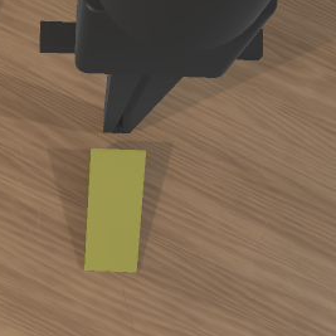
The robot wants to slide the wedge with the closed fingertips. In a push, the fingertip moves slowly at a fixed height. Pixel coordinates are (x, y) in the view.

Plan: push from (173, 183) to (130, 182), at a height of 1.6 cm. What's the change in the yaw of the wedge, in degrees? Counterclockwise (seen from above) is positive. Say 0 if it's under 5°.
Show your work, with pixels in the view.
In the view, it goes mostly left.
The center of mass is at (113, 197).
The push's line passes above the center of mass.
Pushing left, above the center of mass, turns it counterclockwise.
Answer: 8
